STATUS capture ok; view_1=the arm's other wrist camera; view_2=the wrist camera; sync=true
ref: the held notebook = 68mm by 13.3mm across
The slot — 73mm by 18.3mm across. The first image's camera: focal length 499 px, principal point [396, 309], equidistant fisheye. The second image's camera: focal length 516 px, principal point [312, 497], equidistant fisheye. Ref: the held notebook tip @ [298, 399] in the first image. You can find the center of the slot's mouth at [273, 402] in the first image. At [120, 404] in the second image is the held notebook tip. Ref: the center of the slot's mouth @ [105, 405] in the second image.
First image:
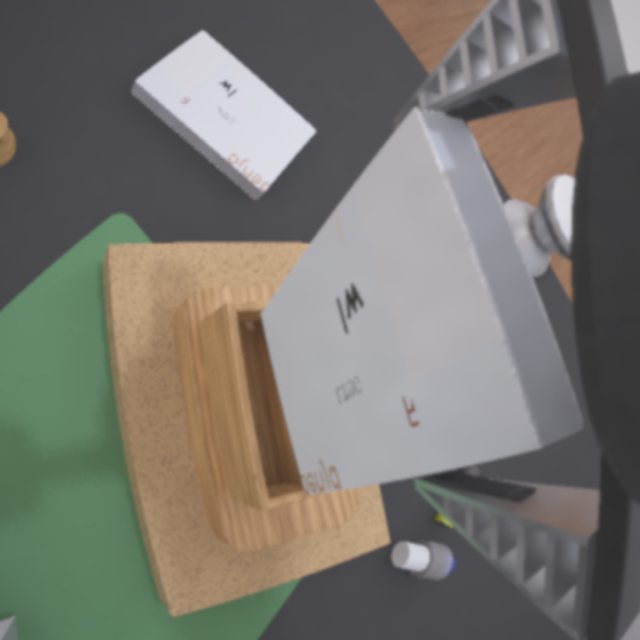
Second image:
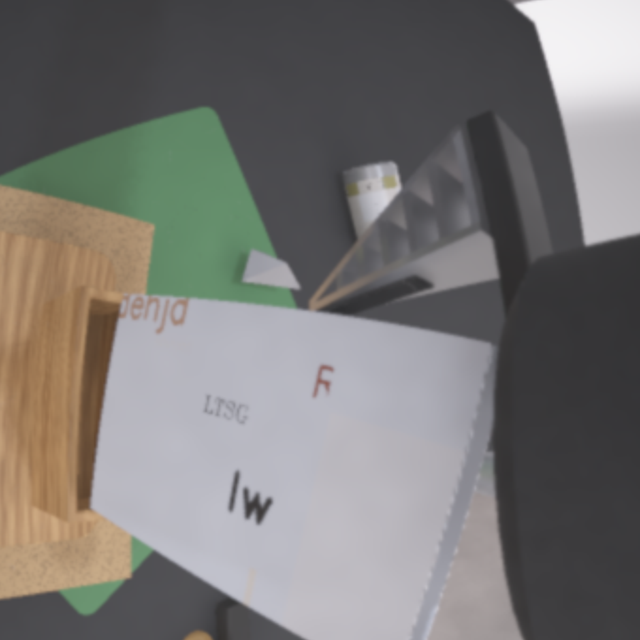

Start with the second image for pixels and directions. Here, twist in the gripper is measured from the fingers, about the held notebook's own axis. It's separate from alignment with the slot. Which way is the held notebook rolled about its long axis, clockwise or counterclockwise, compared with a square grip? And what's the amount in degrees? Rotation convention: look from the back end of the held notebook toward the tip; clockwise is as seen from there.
Counterclockwise, 2°
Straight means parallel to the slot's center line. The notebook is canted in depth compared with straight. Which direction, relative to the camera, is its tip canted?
Toward the camera
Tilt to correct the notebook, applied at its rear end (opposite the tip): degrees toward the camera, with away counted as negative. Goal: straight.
5°
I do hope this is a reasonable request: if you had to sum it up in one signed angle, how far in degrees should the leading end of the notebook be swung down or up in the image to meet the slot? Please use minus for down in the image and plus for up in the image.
-11°
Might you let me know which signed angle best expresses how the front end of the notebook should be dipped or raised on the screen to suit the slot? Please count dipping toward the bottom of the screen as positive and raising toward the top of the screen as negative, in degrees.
+11°
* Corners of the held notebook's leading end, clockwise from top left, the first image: [260, 313], [293, 310], [339, 486], [306, 495]
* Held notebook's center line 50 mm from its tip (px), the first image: [357, 357]
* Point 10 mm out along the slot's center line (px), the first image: [283, 401]
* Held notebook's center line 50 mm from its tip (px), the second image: [230, 442]
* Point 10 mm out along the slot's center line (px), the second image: [118, 404]
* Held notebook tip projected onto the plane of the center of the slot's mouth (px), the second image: [98, 404]
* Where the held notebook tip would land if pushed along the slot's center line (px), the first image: [279, 401]
